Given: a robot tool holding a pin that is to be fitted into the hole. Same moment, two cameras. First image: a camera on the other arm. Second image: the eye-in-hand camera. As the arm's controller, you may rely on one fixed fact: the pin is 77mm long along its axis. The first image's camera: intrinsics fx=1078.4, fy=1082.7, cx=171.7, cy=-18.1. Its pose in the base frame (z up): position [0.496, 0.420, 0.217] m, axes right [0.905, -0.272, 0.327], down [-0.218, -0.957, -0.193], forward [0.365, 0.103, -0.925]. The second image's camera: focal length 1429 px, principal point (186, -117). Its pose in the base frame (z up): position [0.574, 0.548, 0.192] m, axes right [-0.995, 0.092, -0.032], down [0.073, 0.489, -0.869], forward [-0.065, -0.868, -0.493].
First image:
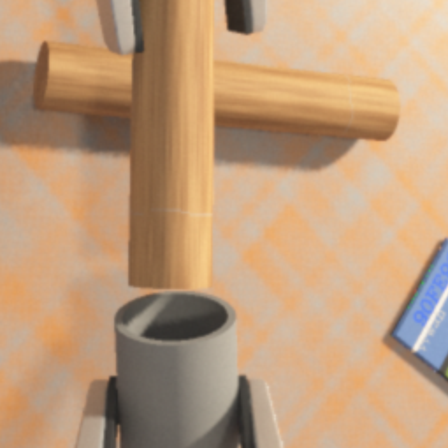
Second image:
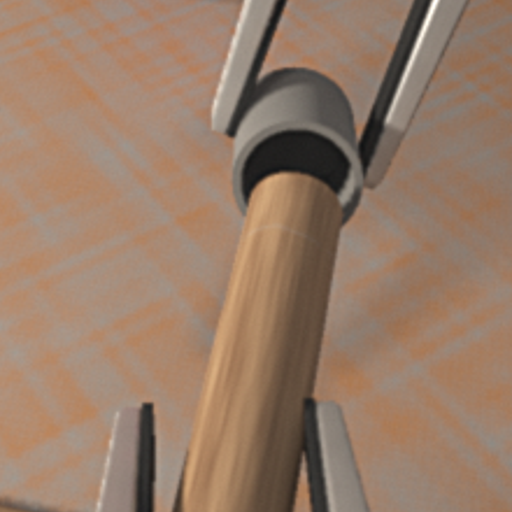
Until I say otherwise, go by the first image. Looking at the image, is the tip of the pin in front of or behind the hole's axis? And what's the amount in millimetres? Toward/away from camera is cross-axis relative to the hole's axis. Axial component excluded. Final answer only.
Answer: Behind, 2.4 mm
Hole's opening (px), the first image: (175, 316)

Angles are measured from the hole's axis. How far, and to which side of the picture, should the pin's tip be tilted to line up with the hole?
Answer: 3° to the right
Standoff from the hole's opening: 4.1 mm
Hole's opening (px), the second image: (297, 182)
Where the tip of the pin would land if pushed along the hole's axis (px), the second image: (295, 197)
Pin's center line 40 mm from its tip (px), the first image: (173, 37)
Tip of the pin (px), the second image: (296, 209)

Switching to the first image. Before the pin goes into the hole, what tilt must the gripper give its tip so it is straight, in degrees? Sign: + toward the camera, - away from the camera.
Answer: -19°
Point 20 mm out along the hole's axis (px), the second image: (300, 243)
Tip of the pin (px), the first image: (170, 285)
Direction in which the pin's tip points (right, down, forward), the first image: [-0.01, 0.98, -0.19]
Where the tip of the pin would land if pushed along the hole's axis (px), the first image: (171, 309)
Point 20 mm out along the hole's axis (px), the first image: (170, 194)
